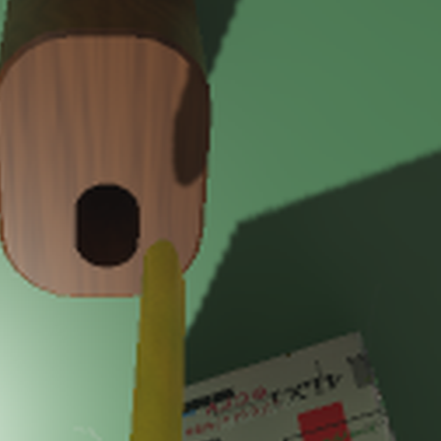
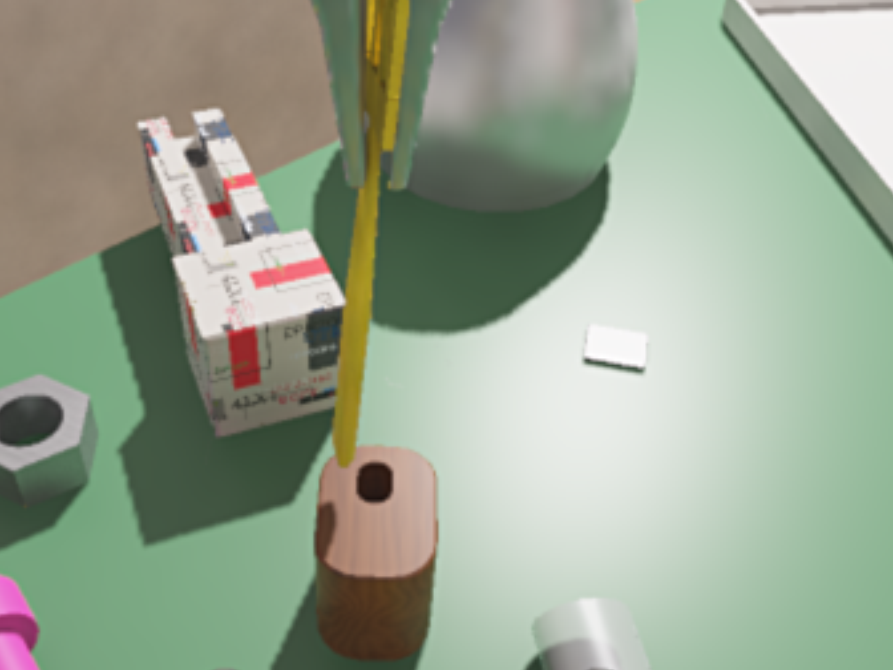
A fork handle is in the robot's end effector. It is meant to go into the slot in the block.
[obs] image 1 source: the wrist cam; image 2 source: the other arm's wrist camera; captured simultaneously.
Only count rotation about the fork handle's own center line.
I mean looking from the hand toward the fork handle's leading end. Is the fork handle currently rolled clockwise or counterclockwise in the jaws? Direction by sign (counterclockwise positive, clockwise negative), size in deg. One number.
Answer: 16
